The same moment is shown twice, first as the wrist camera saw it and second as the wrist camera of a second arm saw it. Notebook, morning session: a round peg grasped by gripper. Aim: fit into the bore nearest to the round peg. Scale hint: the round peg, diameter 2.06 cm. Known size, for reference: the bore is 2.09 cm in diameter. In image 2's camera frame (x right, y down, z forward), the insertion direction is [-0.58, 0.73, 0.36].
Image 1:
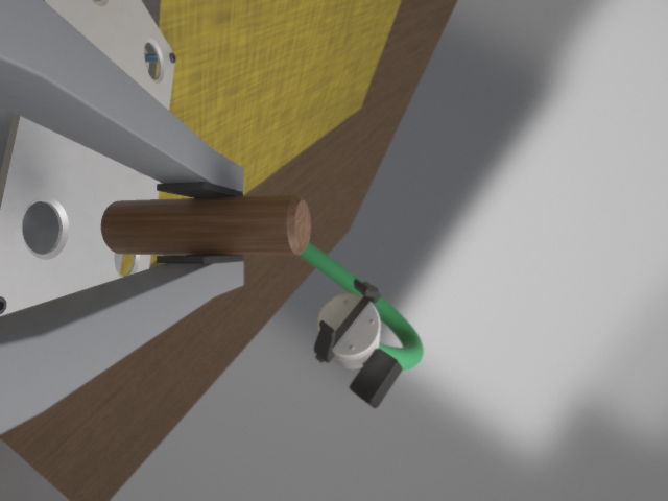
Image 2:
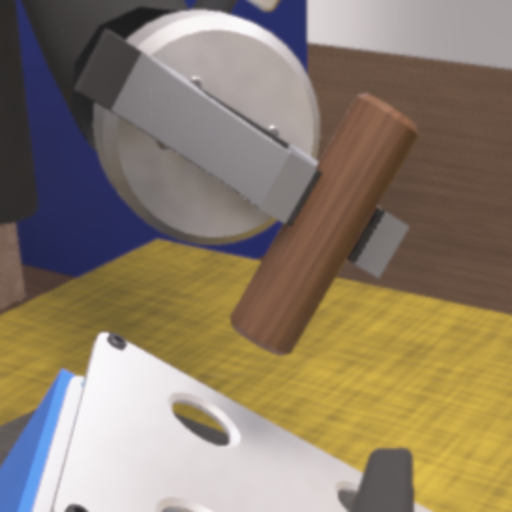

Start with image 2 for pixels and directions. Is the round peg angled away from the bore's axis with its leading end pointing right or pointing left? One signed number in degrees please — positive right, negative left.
5

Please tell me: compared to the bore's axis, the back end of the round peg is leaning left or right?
left

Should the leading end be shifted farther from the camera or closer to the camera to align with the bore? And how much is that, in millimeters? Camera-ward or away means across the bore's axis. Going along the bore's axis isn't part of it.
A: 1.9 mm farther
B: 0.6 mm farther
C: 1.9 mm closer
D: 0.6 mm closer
C

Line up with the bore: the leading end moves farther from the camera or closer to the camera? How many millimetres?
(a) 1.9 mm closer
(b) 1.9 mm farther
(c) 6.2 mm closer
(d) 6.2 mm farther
a

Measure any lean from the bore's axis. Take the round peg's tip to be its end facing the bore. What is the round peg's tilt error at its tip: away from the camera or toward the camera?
The tip is off by 12° toward the camera.

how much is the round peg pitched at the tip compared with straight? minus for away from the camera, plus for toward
+12°
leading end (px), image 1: (118, 227)
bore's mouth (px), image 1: (47, 228)
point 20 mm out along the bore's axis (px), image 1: (97, 228)
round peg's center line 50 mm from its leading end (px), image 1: (235, 225)
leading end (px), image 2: (257, 340)
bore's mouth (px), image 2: (204, 419)
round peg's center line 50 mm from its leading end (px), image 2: (345, 189)
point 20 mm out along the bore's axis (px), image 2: (240, 368)
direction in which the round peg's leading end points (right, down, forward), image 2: [-0.52, 0.84, 0.18]
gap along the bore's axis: 29.4 mm
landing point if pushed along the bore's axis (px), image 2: (204, 416)
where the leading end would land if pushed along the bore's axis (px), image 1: (43, 226)

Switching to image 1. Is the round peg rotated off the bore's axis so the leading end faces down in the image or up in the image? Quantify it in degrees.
down, 1 degree
